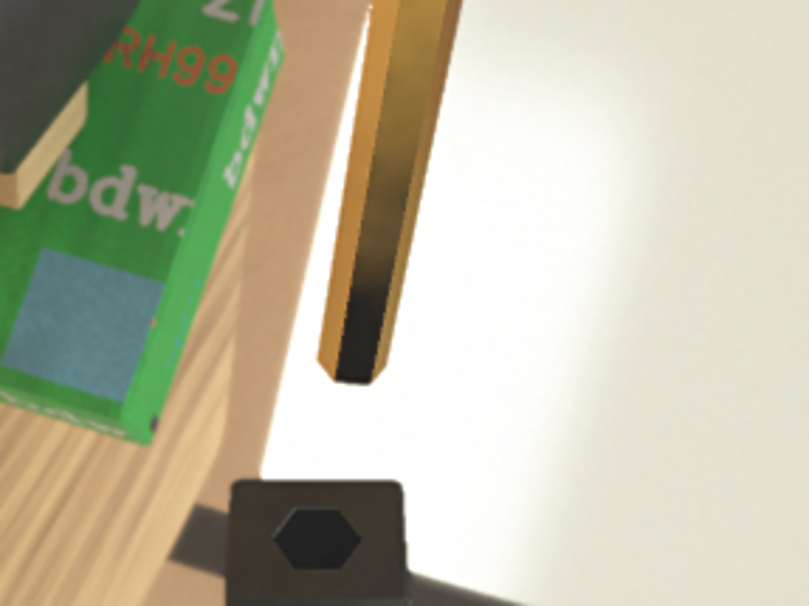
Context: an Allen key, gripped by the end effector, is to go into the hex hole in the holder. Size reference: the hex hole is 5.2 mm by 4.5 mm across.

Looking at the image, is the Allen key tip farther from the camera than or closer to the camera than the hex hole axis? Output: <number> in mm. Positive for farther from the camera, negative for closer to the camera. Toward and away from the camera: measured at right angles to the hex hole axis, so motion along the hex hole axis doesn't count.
13.2

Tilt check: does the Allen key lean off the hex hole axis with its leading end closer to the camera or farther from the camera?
closer

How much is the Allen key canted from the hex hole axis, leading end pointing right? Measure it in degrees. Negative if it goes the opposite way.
-6.8

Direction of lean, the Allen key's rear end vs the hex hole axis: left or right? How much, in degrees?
6.8 degrees right
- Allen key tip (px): (350, 367)
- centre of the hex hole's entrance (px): (317, 536)
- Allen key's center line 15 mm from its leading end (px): (385, 175)
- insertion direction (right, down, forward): [0.00, 0.69, 0.72]
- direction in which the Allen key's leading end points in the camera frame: [-0.12, 0.71, 0.69]
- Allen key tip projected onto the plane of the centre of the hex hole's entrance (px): (350, 381)
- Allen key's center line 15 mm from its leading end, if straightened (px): (355, 179)
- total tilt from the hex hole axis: 7.1 degrees
